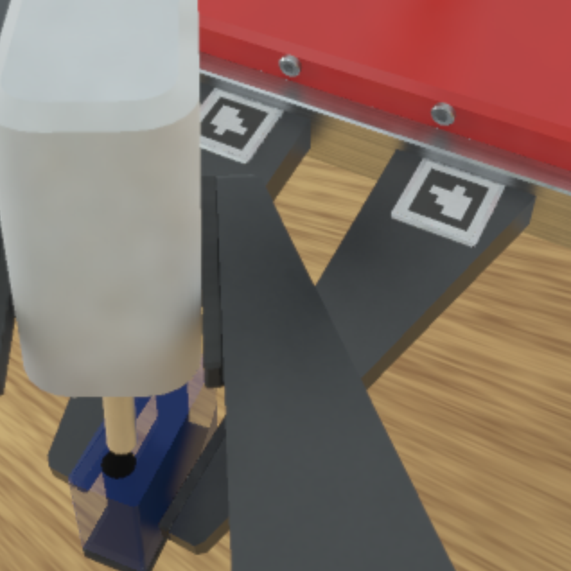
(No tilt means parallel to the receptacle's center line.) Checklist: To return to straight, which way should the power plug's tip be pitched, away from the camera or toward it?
The tip should be pitched 4° away from the camera.
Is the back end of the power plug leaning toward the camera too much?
No
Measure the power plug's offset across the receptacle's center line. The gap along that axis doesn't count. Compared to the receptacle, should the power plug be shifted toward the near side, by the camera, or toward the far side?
Toward the far side, 4.5 mm.
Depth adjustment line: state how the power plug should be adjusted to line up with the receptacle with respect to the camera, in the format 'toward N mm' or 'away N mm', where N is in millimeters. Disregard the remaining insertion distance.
away 4.5 mm
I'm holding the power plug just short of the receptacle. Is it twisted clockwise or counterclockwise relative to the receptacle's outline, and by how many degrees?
Counterclockwise, 25 degrees.
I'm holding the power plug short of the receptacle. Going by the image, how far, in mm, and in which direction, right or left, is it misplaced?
2.6 mm, left
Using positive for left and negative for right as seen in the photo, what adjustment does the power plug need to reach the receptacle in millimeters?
-2.6 mm
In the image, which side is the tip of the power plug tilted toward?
Left
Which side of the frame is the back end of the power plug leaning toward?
Right
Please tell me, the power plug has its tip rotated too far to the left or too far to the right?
Too far to the left.
